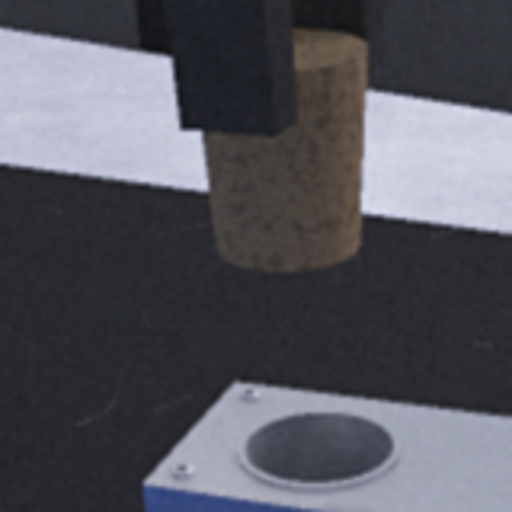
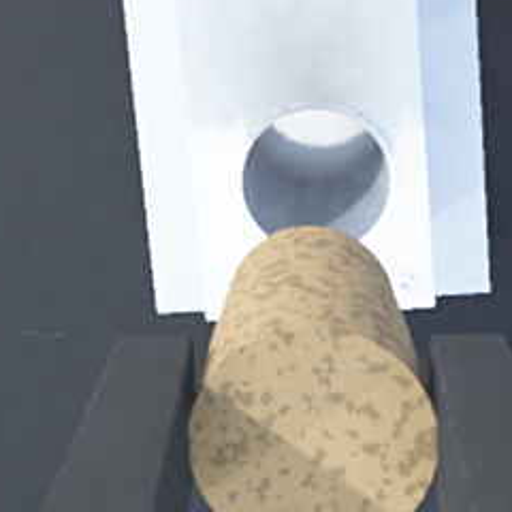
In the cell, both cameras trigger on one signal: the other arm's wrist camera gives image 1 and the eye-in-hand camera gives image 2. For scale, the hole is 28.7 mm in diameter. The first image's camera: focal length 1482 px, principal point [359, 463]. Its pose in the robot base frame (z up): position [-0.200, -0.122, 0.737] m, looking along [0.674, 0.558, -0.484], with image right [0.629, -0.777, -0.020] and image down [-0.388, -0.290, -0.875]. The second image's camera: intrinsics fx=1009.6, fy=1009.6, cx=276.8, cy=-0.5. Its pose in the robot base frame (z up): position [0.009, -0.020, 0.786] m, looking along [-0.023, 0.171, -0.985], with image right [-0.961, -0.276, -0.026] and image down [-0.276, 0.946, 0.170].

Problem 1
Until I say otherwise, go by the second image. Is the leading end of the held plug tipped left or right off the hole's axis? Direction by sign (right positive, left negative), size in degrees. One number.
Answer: 0
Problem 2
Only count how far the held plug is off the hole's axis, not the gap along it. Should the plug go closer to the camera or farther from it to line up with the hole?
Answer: Closer
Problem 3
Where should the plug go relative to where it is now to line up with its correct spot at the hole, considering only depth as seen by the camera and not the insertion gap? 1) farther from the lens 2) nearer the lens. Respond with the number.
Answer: 2
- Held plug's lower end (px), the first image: [288, 245]
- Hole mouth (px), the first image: [319, 446]
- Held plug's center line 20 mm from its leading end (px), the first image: [283, 136]
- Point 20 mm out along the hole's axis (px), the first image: [315, 351]
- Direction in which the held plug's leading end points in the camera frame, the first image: [0.02, 0.87, 0.48]
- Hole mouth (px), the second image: [315, 182]
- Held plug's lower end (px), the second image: [310, 305]
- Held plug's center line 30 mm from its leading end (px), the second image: [312, 419]
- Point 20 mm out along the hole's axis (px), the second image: [316, 223]
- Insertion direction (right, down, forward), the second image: [0.03, -0.17, 0.99]
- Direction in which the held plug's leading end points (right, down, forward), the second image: [0.03, -0.17, 0.99]
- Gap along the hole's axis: 40 mm
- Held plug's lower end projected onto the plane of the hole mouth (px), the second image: [309, 208]
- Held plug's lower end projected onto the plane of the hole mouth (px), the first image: [297, 438]
